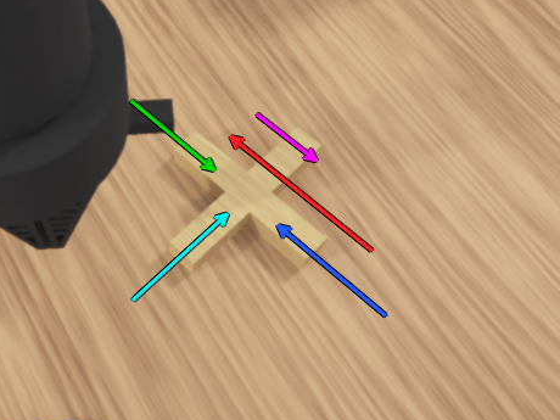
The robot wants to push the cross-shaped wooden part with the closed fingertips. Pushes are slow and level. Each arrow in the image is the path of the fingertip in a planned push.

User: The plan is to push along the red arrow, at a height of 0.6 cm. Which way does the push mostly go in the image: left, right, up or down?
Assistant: left

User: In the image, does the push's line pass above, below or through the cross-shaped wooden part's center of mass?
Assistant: Above it

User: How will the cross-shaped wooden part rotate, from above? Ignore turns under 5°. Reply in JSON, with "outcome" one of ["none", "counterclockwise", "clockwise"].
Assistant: {"outcome": "counterclockwise"}
